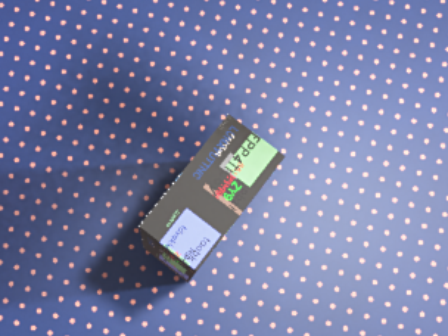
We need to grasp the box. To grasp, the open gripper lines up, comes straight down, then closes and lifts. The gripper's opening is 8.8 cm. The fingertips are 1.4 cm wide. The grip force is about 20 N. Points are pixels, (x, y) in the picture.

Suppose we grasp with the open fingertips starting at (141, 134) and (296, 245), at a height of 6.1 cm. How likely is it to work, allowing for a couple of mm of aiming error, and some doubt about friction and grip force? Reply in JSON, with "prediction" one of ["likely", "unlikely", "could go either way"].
{"prediction": "likely"}
